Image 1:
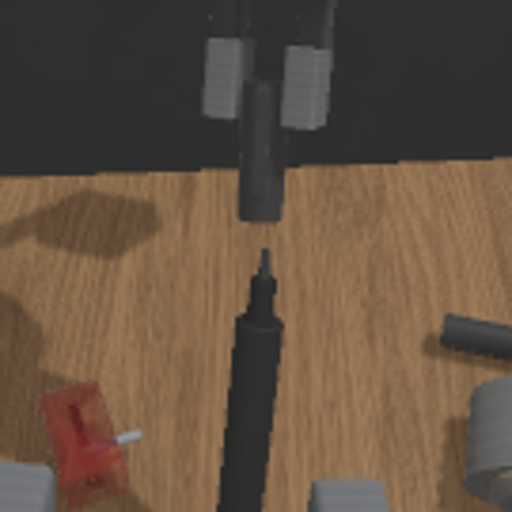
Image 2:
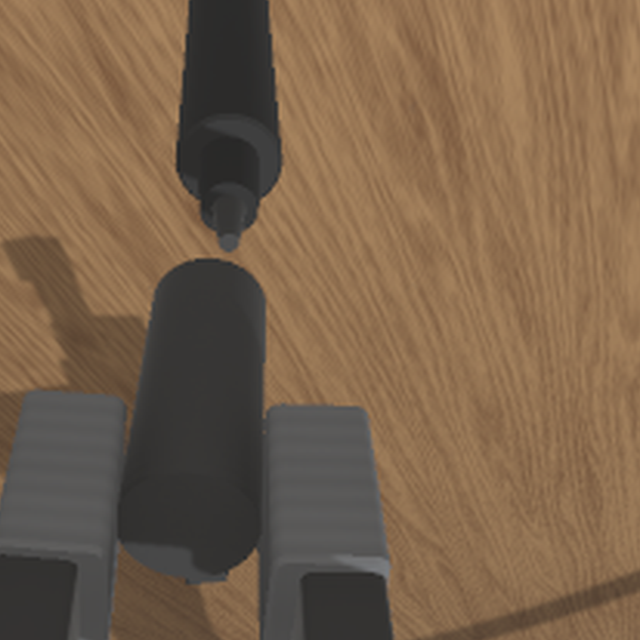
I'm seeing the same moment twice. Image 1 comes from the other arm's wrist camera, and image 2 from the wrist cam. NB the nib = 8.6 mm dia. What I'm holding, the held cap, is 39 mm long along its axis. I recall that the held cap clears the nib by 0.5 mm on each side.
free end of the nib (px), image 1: (266, 249)
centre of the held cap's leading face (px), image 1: (259, 218)
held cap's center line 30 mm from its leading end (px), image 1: (265, 114)
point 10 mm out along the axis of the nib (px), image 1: (269, 216)
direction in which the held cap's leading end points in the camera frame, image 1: [-0.04, 0.99, 0.16]
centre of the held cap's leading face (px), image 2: (209, 305)
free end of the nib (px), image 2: (228, 243)
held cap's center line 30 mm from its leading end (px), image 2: (193, 464)
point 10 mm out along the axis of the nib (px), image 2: (228, 285)
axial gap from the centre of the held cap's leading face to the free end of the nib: 0.010 m
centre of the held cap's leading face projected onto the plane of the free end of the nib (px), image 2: (210, 263)
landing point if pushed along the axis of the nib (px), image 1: (256, 251)
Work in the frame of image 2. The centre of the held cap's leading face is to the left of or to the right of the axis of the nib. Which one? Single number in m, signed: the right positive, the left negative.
-0.002
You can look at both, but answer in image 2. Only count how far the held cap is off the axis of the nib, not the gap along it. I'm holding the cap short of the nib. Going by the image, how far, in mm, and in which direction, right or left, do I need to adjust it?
2 mm, right
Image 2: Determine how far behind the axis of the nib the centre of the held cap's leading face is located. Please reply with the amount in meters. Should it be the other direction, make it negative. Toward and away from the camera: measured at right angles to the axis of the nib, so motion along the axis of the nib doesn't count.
0.003
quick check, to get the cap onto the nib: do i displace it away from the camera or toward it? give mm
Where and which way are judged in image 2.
toward the camera, 3 mm
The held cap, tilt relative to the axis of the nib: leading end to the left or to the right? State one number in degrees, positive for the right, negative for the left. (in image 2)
2
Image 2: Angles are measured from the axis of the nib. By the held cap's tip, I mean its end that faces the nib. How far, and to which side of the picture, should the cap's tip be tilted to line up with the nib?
2° to the left
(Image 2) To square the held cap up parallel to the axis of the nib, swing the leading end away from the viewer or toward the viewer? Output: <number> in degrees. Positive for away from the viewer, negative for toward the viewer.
-1
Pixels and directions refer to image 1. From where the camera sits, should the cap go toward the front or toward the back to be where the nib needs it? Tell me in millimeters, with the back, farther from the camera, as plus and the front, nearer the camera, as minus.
+2 mm
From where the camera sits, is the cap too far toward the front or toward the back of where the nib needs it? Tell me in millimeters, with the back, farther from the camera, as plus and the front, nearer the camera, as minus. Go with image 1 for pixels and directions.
-2 mm
